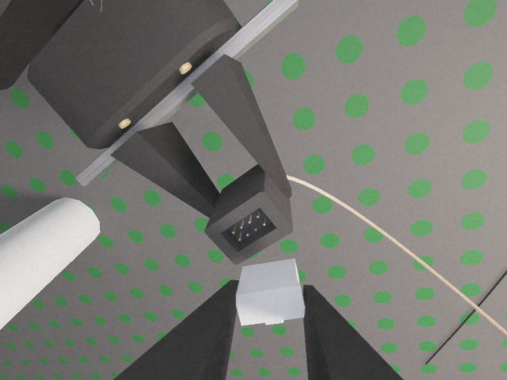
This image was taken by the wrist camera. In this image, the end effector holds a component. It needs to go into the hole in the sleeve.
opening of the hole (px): (248, 230)
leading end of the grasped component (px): (271, 274)
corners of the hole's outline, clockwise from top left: (220, 233), (259, 207), (276, 228), (237, 252)
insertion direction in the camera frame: [0.07, -0.39, 0.92]
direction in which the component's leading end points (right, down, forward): [0.08, -0.25, 0.97]
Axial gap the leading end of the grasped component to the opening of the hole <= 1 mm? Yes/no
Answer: no
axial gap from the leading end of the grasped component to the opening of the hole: 11 mm
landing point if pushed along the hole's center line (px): (271, 257)
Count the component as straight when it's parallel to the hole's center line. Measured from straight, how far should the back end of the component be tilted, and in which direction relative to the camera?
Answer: 9°, away from the camera
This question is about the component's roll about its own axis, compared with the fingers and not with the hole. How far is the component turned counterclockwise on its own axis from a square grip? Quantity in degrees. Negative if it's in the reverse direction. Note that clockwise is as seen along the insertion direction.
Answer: 14
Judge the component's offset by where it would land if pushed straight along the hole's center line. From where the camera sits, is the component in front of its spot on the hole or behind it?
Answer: behind
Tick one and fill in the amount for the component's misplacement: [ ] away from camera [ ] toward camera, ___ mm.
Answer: Away from camera, 12 mm
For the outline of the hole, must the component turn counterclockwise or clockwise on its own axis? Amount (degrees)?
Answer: 24° counterclockwise
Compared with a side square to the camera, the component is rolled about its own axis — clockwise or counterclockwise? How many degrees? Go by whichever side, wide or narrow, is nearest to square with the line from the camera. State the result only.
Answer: 14° counterclockwise
